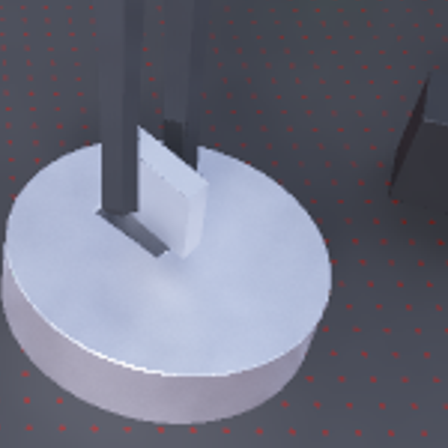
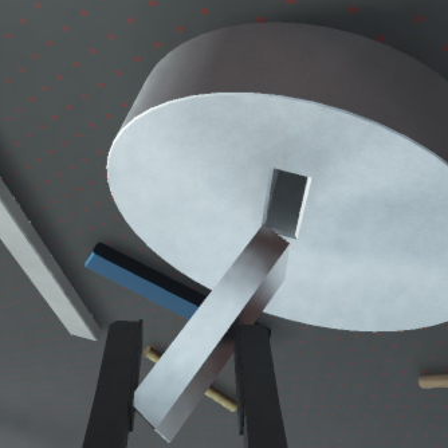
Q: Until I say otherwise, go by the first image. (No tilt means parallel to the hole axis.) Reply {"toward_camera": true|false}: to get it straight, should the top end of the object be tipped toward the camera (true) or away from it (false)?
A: {"toward_camera": false}

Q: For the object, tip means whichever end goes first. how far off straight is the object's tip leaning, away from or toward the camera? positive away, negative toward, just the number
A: +24°

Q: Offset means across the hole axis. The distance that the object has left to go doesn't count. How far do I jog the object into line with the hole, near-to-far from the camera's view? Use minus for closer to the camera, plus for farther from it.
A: +4 mm

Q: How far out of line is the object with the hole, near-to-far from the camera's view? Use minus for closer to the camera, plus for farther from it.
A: -4 mm

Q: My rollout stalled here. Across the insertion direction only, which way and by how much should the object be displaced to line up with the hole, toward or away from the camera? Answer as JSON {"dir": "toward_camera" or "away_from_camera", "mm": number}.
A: {"dir": "away_from_camera", "mm": 4}

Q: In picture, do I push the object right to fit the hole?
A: No

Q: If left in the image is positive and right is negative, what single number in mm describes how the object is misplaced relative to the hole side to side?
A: -7 mm

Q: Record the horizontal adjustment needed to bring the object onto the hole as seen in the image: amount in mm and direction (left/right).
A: 7 mm left

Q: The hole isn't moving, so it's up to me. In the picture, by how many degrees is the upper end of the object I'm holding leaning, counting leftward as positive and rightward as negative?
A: 4°

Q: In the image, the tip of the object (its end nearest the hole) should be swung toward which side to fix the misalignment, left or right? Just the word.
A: left

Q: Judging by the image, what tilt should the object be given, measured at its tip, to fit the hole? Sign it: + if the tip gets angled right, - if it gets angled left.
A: -4°
